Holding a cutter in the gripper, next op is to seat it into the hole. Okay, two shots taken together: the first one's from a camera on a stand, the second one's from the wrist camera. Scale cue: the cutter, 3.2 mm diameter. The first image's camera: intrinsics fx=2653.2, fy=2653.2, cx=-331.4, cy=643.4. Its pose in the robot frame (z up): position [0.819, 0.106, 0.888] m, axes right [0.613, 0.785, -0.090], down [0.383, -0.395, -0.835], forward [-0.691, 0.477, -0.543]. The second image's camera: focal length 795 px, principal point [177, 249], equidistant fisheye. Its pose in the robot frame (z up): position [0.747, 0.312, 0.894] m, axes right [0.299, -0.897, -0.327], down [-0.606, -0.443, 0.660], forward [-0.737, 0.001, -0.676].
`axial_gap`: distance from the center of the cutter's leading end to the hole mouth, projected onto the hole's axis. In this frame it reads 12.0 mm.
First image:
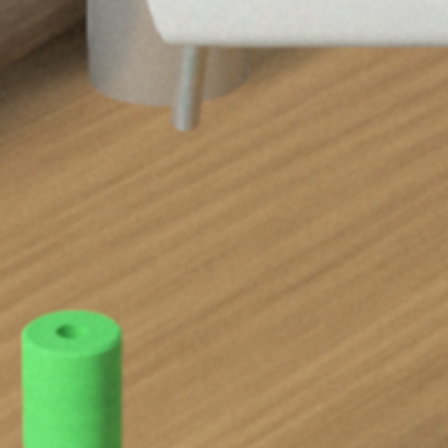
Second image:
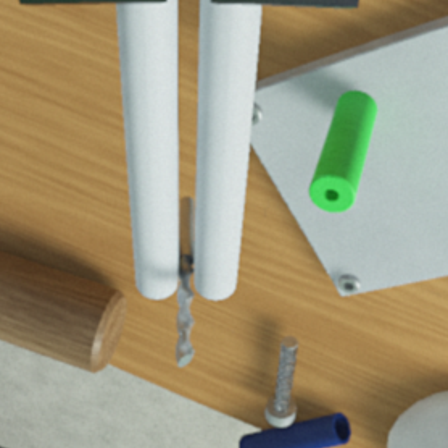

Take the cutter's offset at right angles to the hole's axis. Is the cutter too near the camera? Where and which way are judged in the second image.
No

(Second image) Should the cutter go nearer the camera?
Yes

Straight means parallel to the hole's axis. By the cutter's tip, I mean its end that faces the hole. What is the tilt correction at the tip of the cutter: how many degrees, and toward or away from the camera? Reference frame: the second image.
16° toward the camera
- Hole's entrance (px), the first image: [72, 331]
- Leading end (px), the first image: [185, 122]
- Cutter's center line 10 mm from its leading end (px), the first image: [192, 54]
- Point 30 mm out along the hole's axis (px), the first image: [69, 61]
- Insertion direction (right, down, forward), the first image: [0.09, 0.84, 0.54]
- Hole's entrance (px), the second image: [331, 195]
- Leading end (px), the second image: [186, 201]
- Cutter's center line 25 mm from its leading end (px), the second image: [186, 265]
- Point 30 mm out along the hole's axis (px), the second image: [302, 290]
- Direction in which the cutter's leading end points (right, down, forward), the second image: [0.02, -0.53, 0.85]
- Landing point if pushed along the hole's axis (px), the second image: [203, 169]
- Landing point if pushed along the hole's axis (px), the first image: [183, 221]

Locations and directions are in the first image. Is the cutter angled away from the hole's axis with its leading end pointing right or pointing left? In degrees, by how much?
3° left

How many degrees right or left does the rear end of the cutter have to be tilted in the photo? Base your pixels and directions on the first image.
3° left.

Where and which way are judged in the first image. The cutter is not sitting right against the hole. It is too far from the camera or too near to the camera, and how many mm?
Too far from the camera, by 27.0 mm.
